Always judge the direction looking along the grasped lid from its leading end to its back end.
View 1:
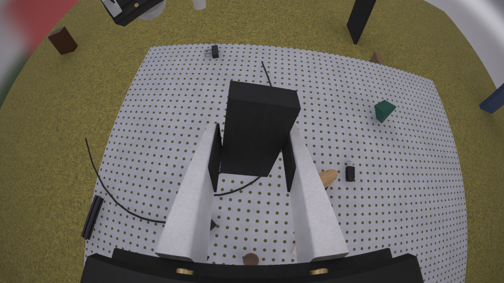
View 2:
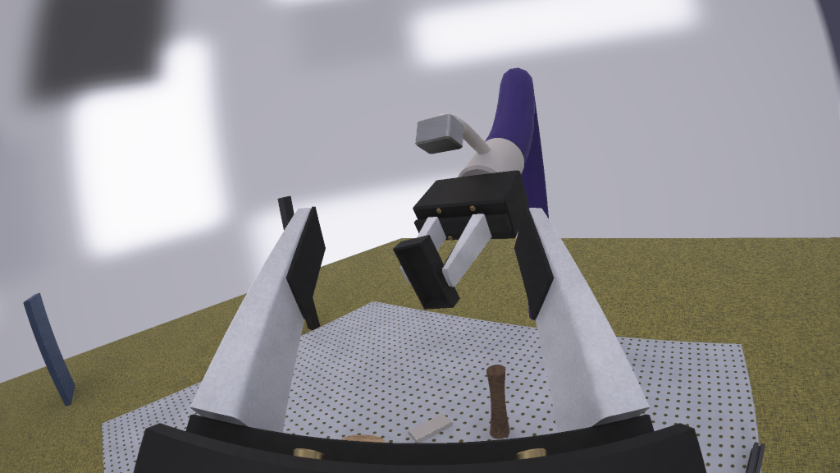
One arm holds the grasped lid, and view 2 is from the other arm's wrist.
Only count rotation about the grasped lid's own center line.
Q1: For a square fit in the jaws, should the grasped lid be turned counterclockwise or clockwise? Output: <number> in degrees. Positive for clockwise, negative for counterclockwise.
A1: 10
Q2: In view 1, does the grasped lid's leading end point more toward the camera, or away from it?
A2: away
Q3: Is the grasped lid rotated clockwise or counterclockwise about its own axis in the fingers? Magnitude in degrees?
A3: 10° counterclockwise
